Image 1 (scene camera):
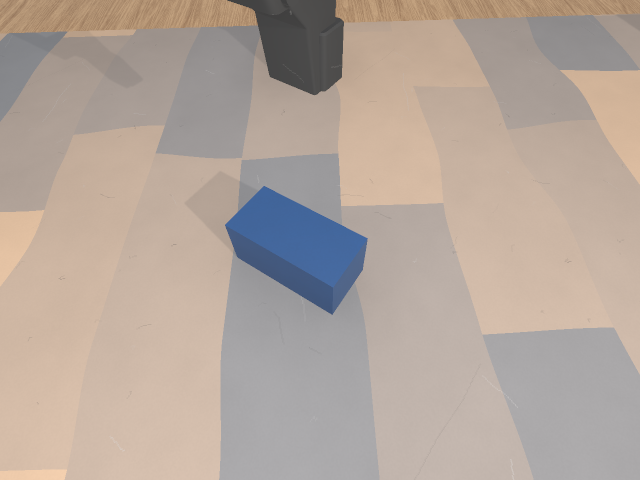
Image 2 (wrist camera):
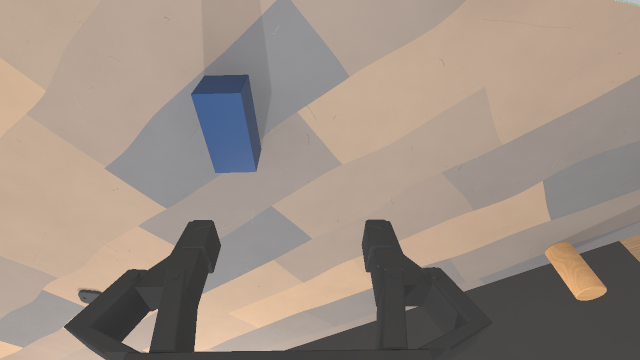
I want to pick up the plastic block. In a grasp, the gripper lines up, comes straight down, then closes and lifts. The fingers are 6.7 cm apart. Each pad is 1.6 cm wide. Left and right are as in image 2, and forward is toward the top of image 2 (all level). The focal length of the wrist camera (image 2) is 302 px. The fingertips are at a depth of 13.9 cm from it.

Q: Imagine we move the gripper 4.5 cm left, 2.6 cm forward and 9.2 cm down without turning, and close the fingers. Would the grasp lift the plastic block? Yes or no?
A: Yes
